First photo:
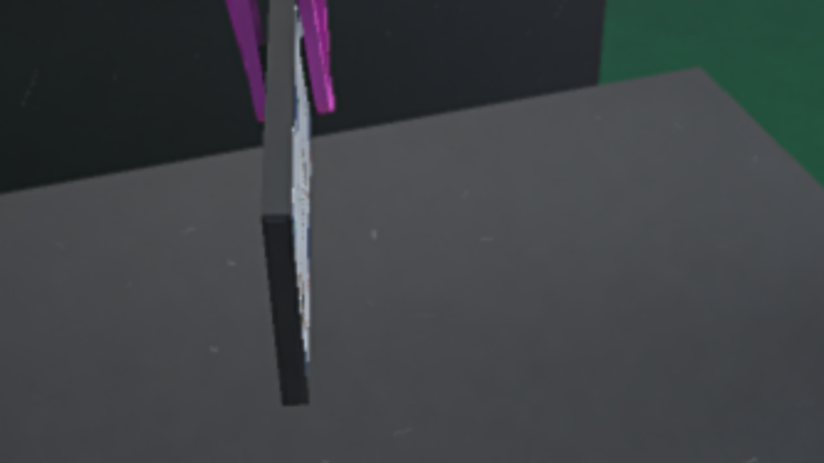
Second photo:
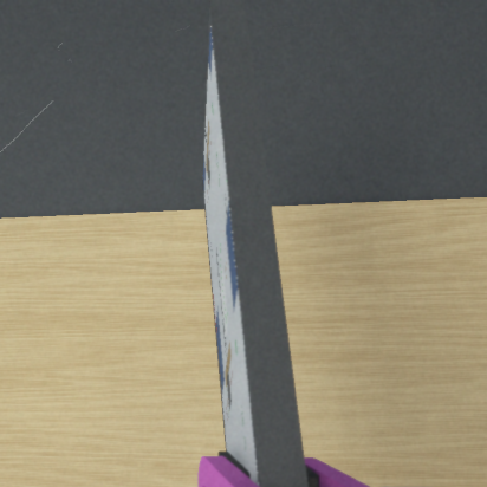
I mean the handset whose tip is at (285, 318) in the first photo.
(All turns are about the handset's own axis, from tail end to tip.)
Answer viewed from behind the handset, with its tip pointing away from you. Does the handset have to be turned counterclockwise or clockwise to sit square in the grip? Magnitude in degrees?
7° clockwise
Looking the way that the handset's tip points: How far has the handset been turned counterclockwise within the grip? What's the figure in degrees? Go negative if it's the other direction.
7
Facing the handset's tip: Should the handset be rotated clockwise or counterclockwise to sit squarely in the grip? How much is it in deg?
7° counterclockwise
